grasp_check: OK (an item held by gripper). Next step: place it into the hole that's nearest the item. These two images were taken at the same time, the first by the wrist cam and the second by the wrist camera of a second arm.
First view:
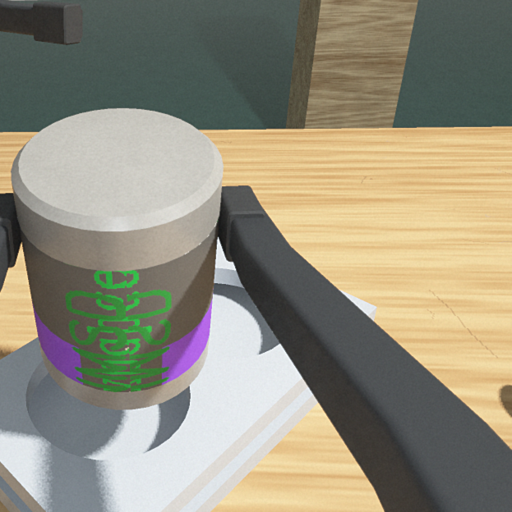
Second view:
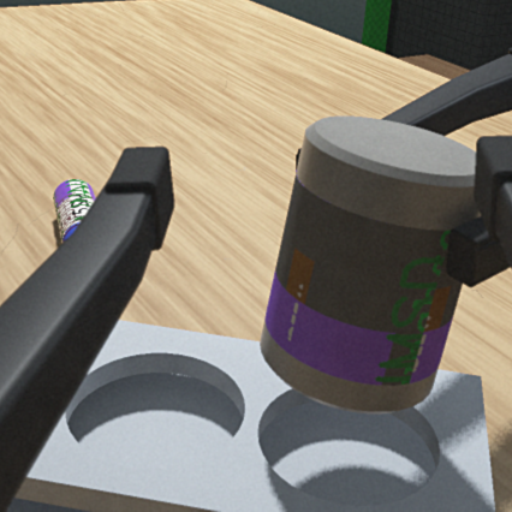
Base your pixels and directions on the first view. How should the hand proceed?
Swing the item's top 8.3° away from the viewer, pivoting on its lower end. Shift the item 5.3 mm to the left and 0.8 mm away from the viewer. Then slide it straight in.
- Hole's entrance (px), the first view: (107, 389)
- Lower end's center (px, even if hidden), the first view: (123, 340)
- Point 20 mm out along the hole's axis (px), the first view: (105, 339)
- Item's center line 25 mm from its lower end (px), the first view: (121, 278)
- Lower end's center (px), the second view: (344, 364)
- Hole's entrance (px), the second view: (348, 436)
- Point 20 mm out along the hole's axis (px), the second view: (356, 376)
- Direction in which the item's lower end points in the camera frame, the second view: [-0.20, 0.94, 0.28]
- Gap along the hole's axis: 20.1 mm
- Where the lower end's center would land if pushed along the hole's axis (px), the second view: (337, 424)
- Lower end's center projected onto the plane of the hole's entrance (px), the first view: (125, 391)

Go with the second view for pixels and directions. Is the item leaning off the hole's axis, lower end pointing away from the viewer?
No

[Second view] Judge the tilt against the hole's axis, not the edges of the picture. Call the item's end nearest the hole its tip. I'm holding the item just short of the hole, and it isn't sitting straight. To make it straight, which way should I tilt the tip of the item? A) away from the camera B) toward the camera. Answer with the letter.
A

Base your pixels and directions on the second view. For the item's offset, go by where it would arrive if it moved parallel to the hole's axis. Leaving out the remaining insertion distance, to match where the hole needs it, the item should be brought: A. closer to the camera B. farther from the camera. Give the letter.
A
